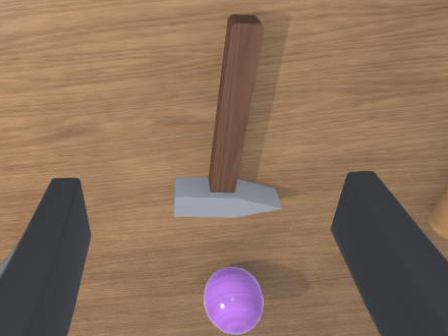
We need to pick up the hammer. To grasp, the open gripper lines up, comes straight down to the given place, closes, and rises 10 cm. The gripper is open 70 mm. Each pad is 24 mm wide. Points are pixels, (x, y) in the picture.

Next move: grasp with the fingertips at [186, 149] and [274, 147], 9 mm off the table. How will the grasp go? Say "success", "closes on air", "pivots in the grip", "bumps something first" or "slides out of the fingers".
success
